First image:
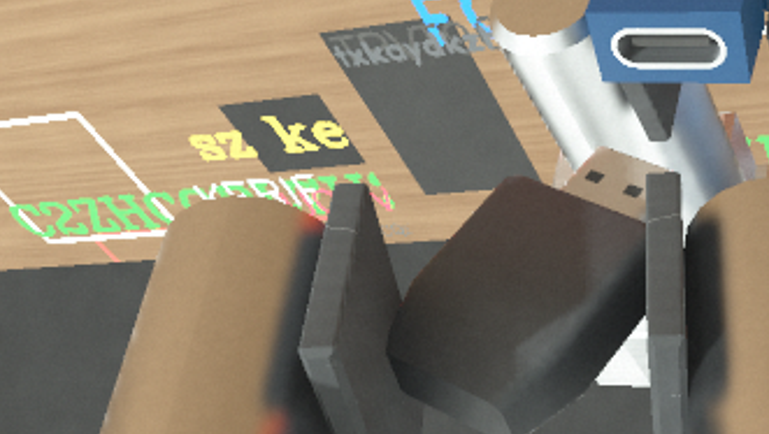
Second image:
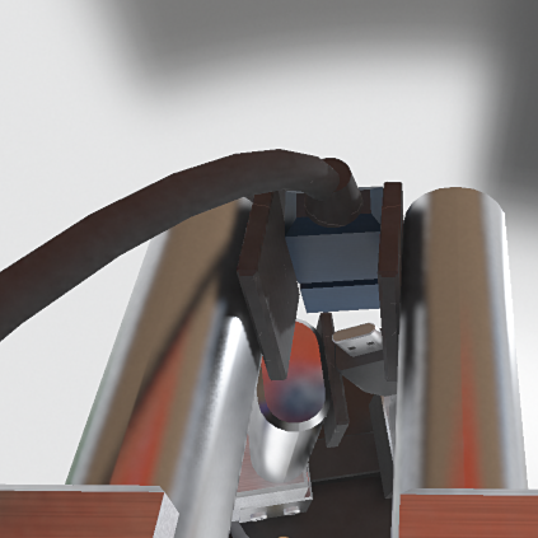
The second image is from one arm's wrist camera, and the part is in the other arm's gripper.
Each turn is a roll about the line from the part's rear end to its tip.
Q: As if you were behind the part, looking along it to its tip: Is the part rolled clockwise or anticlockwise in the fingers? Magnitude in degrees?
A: 8° anticlockwise

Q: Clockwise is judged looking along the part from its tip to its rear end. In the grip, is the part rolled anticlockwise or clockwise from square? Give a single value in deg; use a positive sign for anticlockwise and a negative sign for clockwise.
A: -8

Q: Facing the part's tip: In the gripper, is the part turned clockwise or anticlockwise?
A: clockwise

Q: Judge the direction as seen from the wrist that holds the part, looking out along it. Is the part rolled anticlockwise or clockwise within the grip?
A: anticlockwise
